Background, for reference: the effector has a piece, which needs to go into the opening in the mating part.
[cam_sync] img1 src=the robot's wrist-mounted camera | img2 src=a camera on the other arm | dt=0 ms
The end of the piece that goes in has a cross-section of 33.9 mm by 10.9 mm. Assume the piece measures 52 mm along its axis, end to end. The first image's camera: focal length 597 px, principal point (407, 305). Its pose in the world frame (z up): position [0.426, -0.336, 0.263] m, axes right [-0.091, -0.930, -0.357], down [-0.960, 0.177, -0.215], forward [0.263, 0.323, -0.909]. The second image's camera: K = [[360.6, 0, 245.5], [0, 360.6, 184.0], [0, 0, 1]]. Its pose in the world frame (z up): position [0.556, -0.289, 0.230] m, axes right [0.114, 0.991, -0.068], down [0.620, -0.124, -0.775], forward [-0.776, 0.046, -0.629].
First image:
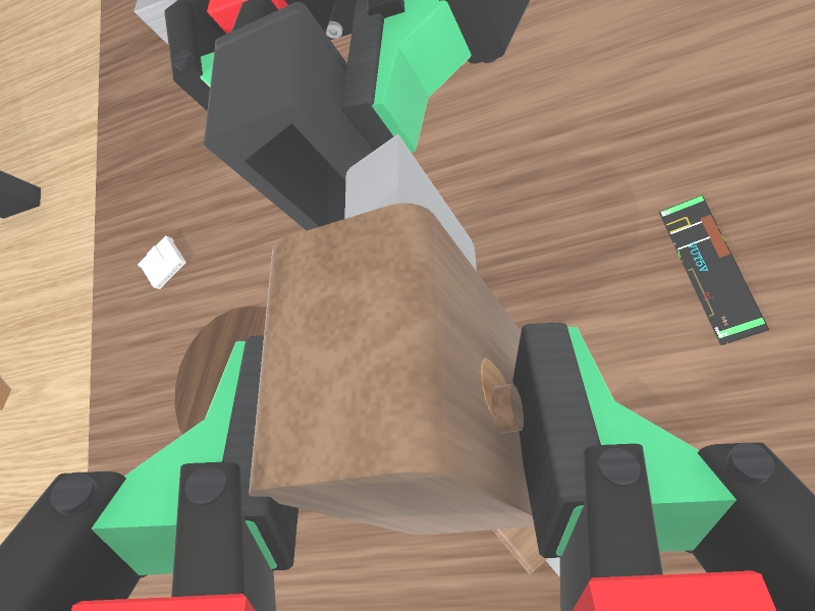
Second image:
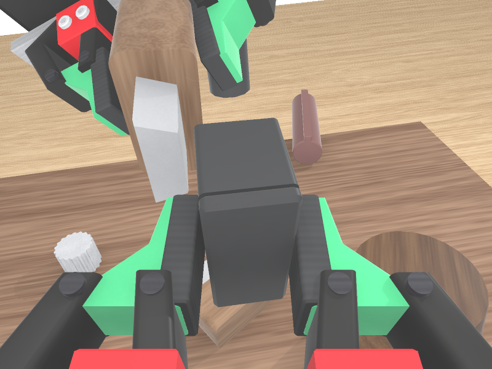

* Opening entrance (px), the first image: (318, 191)
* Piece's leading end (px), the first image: (412, 201)
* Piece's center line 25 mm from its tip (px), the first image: (416, 330)
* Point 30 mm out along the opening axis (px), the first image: (315, 335)
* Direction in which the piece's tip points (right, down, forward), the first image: [-0.02, -0.89, 0.46]
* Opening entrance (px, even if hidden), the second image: (237, 184)
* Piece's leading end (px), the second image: (164, 167)
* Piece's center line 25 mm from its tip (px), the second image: (164, 110)
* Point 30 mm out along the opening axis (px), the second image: (226, 117)
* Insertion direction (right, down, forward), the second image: [0.14, 0.73, -0.66]
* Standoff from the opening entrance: 9.0 mm
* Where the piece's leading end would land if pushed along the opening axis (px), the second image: (164, 191)
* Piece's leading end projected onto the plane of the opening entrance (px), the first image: (409, 160)

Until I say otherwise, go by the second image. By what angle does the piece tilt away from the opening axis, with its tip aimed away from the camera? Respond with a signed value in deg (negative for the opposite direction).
3

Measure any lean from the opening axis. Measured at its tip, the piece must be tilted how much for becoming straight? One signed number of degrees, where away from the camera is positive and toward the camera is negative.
-3°

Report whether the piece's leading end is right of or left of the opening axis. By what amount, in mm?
19.8 mm left

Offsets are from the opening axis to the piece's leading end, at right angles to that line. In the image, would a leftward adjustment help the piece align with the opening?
No
